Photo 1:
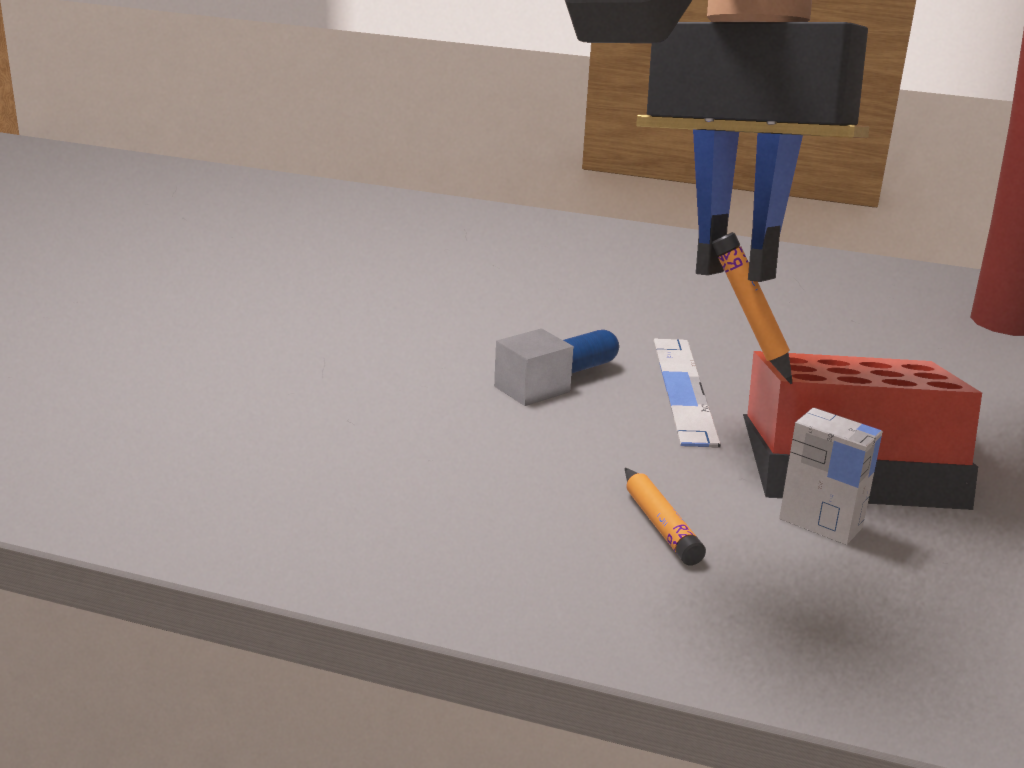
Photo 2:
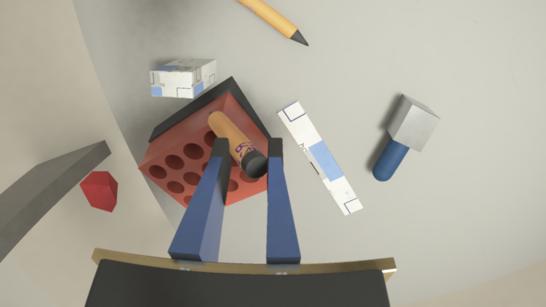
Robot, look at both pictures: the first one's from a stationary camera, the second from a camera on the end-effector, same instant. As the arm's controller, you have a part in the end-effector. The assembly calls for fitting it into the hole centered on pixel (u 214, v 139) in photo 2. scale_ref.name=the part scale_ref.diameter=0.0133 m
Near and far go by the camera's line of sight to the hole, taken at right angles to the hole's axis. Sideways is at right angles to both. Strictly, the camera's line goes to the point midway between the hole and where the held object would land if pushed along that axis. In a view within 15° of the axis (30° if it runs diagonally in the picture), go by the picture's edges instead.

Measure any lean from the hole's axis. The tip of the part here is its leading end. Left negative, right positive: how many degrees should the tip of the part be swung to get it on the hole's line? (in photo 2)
22°
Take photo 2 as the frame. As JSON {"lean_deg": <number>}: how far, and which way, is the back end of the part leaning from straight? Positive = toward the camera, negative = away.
{"lean_deg": 20}
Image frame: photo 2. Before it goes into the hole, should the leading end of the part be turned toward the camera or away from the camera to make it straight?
toward
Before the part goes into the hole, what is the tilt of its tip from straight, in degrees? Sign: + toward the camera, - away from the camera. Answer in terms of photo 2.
-20°
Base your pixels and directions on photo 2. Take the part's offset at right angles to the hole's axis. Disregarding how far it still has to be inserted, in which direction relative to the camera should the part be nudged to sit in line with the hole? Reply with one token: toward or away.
away
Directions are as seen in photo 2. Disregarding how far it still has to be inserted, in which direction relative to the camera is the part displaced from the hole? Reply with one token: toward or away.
toward
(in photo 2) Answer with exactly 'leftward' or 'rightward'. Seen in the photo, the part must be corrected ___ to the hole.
rightward
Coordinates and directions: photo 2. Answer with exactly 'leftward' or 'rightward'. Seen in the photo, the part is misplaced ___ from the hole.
leftward
